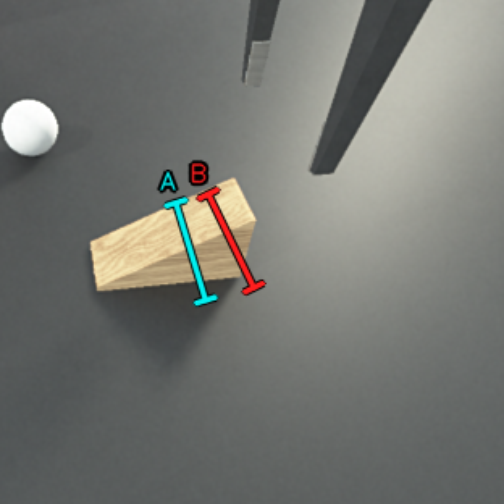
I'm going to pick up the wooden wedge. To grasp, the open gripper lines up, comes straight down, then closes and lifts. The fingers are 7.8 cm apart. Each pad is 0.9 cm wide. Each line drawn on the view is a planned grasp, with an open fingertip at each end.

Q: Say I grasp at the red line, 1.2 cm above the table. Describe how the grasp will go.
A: It's held firmly, and lifts cleanly.
